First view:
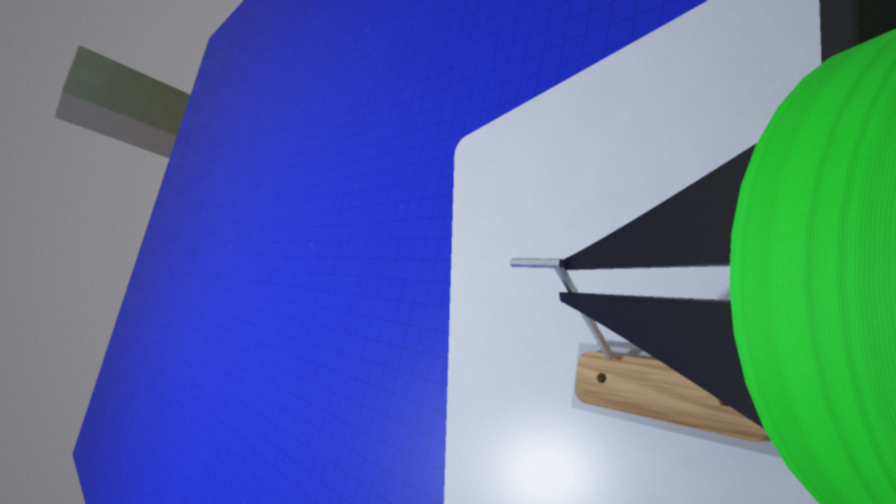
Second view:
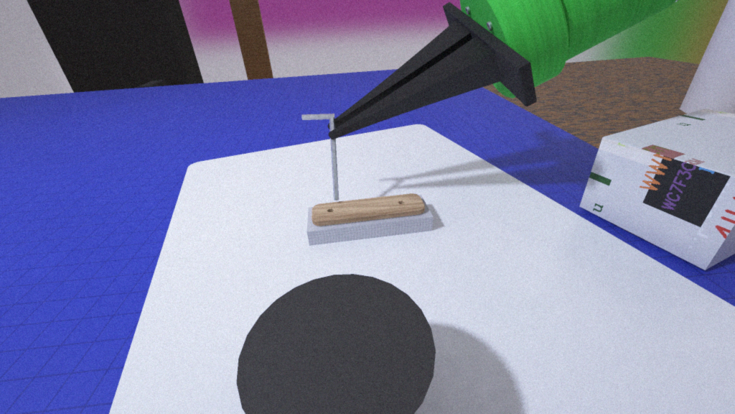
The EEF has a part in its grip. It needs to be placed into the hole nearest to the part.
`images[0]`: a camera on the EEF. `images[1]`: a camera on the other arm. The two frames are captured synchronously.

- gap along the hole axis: 2 mm
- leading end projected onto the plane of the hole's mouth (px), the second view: (336, 202)
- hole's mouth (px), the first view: (601, 378)
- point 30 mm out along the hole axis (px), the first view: (563, 370)
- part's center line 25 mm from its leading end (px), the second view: (334, 165)
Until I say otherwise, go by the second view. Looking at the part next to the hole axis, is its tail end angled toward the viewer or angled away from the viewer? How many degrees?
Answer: 29° away
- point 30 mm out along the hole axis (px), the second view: (325, 171)
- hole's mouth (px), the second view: (330, 210)
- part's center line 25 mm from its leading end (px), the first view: (590, 322)
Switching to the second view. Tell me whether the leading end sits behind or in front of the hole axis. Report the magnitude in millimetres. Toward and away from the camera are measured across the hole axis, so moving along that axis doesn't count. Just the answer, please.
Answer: 9 mm behind
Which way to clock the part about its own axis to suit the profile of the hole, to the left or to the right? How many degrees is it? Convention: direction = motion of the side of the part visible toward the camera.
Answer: Unclear from this view: somewhere between 9° left and 21° right. I'd look again from closer, or from another side.
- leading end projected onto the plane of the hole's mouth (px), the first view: (613, 358)
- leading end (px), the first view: (611, 357)
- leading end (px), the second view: (336, 200)
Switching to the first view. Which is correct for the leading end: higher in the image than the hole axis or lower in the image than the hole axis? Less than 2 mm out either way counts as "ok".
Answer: higher
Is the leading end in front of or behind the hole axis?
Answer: in front
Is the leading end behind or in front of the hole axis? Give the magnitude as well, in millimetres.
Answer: 4 mm in front
